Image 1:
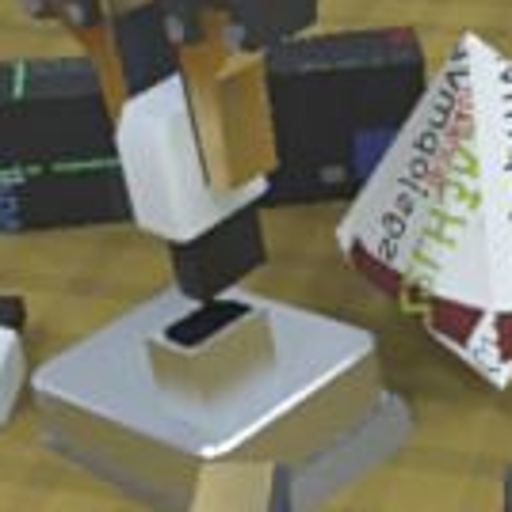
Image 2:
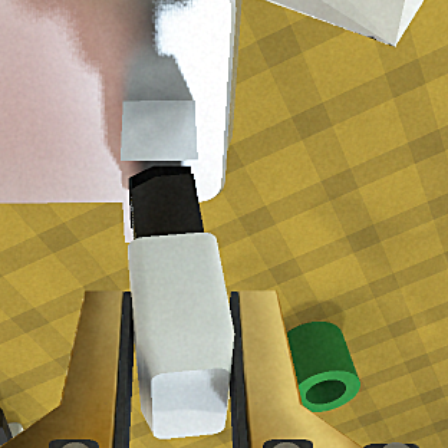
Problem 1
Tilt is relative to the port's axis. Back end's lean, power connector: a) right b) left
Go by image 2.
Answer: a

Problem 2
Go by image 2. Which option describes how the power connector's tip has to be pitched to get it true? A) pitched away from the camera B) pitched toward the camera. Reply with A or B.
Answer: A

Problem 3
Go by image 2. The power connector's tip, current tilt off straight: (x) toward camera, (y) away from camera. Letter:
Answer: x

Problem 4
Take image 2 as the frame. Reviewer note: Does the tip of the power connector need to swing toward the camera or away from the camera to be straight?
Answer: The tip needs to swing 3° away from the camera.

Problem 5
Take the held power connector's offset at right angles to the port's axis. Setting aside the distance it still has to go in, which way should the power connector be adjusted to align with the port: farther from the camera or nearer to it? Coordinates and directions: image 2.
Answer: Farther

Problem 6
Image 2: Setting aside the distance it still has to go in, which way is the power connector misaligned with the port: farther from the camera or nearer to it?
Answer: Nearer
